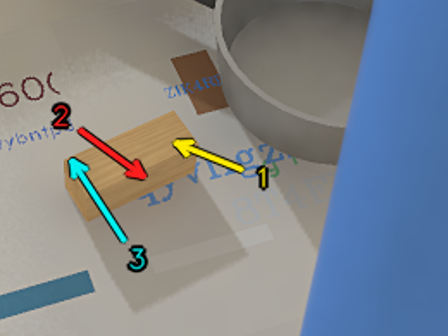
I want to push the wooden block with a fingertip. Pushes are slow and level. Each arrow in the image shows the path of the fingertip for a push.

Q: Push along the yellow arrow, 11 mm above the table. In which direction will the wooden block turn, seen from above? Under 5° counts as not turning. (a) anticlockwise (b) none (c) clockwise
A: a
